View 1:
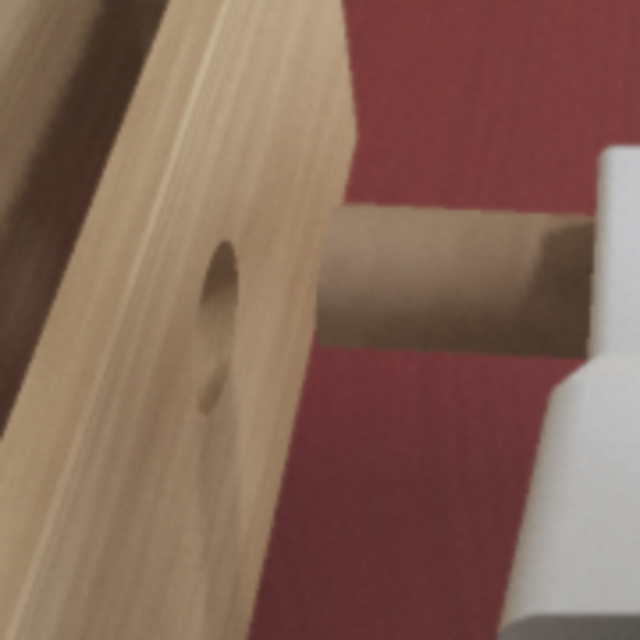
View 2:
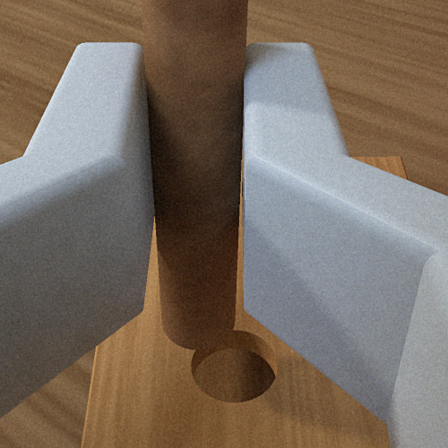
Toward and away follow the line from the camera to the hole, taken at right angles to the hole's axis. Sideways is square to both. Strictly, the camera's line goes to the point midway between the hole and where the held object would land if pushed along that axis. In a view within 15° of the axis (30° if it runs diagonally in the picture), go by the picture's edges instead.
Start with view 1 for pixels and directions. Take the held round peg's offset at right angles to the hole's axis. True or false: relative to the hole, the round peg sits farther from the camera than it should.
False

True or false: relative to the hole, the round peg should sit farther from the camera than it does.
True

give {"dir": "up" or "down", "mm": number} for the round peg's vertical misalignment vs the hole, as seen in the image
{"dir": "up", "mm": 4.1}

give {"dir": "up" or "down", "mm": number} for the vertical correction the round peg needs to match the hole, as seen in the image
{"dir": "down", "mm": 4.1}

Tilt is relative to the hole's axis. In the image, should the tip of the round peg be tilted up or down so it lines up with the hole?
down

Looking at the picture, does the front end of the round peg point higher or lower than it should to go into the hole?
higher

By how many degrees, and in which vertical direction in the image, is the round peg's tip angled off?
1.8° up
